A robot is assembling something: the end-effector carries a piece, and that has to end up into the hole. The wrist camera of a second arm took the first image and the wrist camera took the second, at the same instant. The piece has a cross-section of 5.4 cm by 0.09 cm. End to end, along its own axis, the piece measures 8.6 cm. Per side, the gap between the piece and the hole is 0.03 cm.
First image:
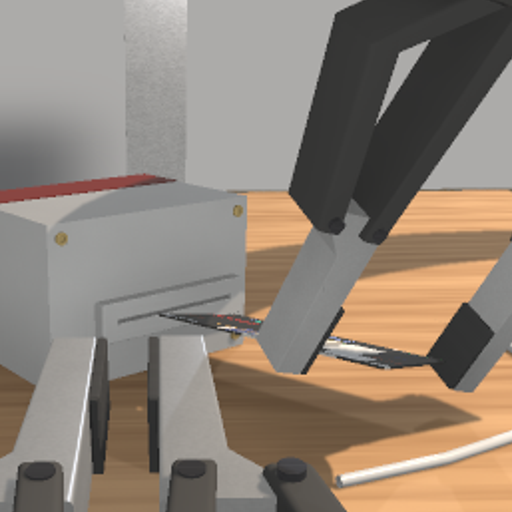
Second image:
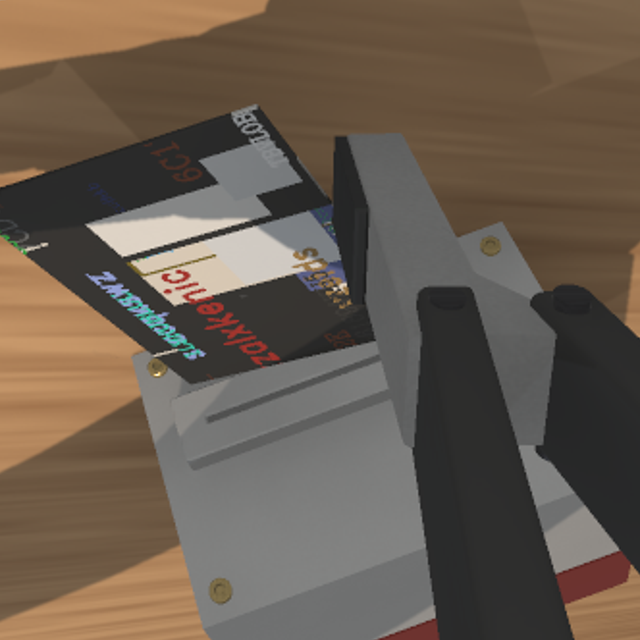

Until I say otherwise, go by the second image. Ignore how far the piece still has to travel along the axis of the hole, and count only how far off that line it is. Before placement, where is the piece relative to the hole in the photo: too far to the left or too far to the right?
It's too far to the left.
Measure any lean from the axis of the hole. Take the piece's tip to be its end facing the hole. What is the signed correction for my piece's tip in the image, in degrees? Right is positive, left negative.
-14°
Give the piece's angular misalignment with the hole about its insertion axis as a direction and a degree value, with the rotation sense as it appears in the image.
clockwise 15 deg
